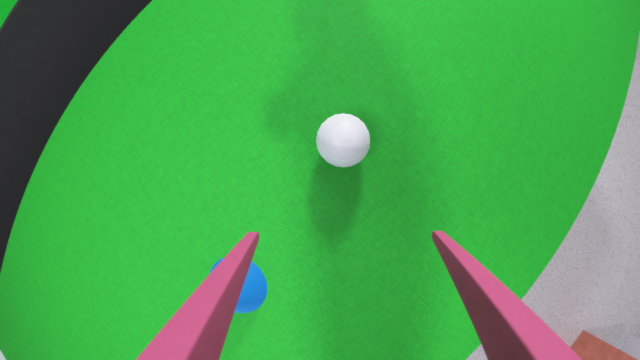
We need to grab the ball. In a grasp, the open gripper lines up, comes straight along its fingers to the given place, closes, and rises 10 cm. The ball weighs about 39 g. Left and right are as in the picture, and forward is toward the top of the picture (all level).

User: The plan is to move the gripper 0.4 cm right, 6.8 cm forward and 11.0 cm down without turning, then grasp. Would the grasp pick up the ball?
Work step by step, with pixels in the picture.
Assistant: Open fingertips: [292, 141] and [393, 141]
Their height above the table: 2.9 cm
Way in: clear.
The fingers overlap it by 2.1 cm from their tips.
Width at the pads: 4.8 cm
Once gripped, the pads press on it about 15° from head-on.
Weight: about 39 g
Center of mass: [343, 140]
The pads can hold that.
Answer: Yes.

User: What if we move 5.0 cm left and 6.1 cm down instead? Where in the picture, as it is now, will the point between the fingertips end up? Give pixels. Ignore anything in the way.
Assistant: [274, 221]

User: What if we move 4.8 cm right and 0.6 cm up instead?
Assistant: [439, 235]
